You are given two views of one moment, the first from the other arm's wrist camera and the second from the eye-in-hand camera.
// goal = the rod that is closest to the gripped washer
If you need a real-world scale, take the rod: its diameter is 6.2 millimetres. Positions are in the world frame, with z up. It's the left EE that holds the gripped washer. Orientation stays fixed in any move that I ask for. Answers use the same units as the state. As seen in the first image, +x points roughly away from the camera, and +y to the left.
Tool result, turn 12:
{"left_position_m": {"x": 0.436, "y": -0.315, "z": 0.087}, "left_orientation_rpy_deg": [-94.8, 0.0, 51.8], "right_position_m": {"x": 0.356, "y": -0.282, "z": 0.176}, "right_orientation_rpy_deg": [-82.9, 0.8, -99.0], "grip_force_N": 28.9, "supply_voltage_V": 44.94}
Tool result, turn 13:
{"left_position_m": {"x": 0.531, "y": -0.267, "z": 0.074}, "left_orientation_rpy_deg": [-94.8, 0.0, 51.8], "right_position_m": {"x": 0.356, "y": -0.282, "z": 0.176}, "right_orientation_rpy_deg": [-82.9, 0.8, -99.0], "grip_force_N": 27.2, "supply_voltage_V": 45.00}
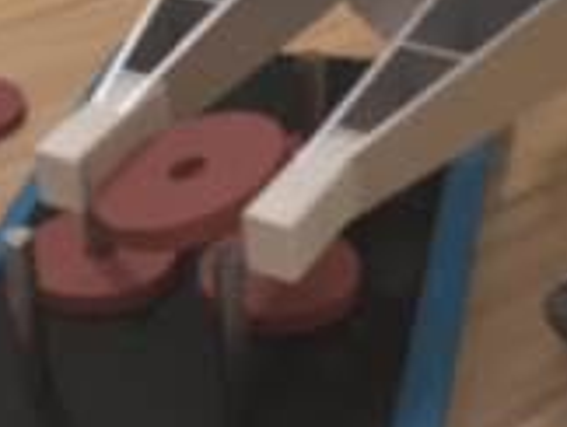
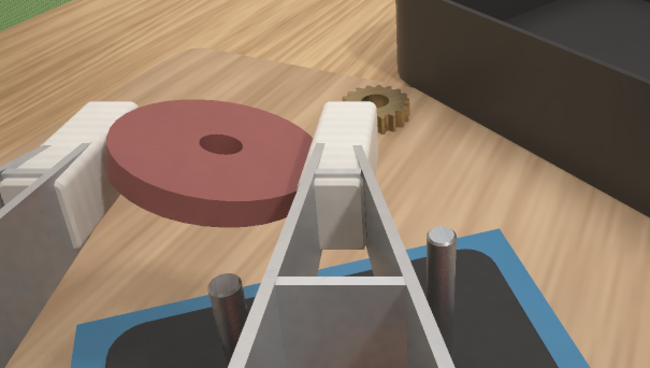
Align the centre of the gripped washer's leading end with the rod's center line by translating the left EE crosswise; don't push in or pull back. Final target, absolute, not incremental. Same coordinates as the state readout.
{"x": 0.538, "y": -0.272, "z": 0.074}

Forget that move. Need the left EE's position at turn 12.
{"x": 0.436, "y": -0.315, "z": 0.087}
